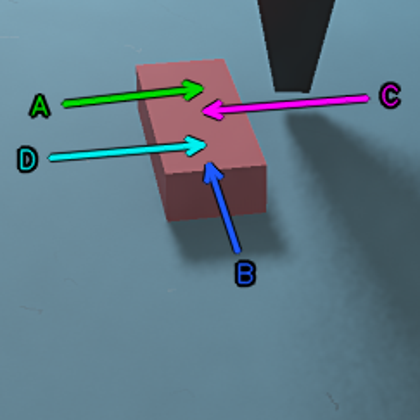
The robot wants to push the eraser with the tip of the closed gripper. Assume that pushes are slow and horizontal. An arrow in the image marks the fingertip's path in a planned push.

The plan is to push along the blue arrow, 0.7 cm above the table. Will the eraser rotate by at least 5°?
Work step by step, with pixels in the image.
The push goes from (237, 250) to (209, 165).
In the image, it goes mostly up.
The center of mass is at (197, 134). Projected to the push's height, it's at (197, 129).
The push's line passes through the center of mass.
Pushing up, through the center of mass, slides it with almost no turn.
Answer: No
